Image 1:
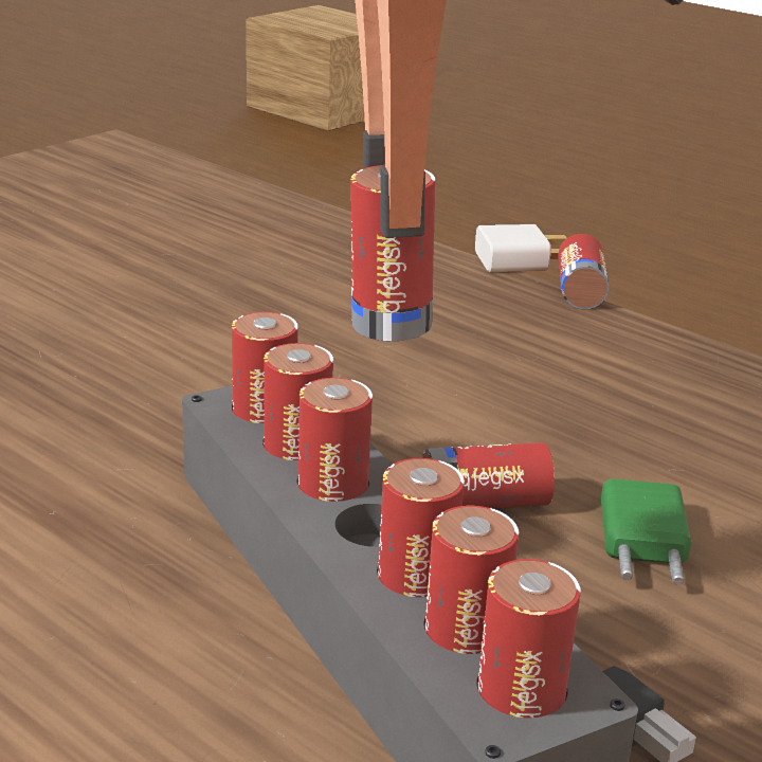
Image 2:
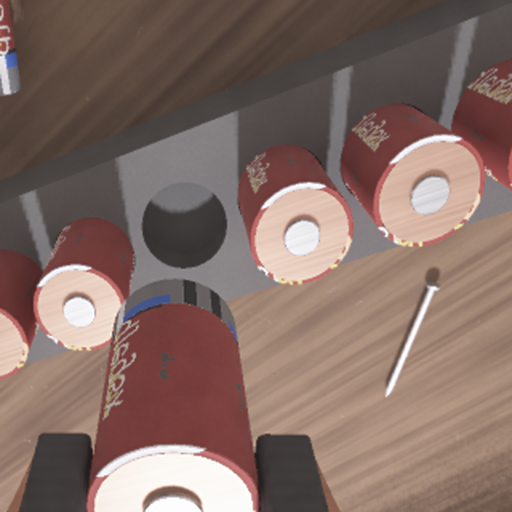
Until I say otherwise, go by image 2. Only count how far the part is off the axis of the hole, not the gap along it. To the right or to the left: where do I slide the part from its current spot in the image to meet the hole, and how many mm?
To the right, 2.8 mm

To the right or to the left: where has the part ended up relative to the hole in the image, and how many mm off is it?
To the left, 2.8 mm

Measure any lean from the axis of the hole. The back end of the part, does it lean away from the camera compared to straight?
Yes

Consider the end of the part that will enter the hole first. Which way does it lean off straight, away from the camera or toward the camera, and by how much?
Toward the camera, 2.4°

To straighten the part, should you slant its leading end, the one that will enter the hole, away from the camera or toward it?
away

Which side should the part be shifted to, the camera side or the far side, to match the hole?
The far side, 3.6 mm.

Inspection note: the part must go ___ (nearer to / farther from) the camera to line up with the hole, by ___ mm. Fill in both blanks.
Farther from, 3.6 mm
